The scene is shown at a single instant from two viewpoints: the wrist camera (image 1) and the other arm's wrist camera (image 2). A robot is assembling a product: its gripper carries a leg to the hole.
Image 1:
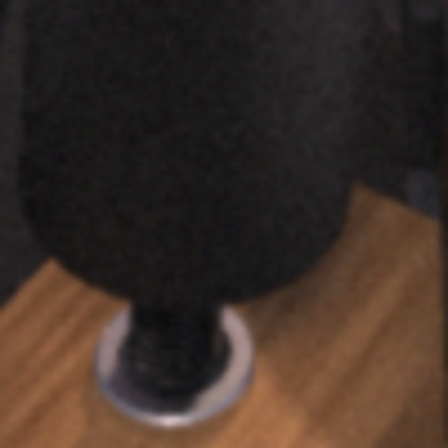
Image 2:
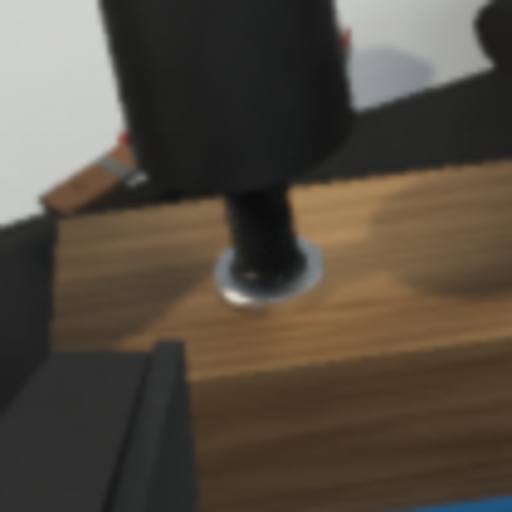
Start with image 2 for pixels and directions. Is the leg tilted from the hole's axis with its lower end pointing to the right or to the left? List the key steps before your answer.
Lower end at [269, 262]
30 mm back along its center line: [226, 48]
If it were straight, that would be at [235, 55]
The difference has a component of 7.1 px to the left
At about 8.93 px/mm, that's 7.1 / 8.93 = 0.8 mm
Its rear end leans asin(0.8 / 30) = 2° that way, so its lower end points to the right
Final answer: Right
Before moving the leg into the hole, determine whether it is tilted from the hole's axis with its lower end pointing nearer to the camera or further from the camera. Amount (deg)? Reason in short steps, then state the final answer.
Lower end at [269, 262]
30 mm back along its center line: [226, 48]
If it were straight, that would be at [235, 55]
The difference has a component of 8.9 px further from the camera
At about 4.79 px/mm, that's 8.9 / 4.79 = 1.9 mm
Its rear end leans asin(1.9 / 30) = 4° that way, so its lower end points nearer to the camera
Final answer: 4° nearer
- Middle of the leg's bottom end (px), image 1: [173, 349]
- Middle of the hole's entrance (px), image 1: [175, 352]
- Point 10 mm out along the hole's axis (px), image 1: [173, 263]
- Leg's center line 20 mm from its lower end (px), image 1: [187, 168]
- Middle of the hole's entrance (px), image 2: [268, 265]
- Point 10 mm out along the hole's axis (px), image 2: [257, 199]
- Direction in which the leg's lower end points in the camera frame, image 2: [0.10, 0.85, 0.52]
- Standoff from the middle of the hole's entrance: 0.4 mm
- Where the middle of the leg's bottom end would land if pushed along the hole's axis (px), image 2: [269, 265]
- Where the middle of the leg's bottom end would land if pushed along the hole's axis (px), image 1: [173, 353]
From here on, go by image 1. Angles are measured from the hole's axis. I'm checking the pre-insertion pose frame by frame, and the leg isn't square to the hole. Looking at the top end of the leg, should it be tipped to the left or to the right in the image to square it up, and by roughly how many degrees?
To the left, about 4°
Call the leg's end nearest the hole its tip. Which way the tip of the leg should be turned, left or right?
It should be turned to the right.
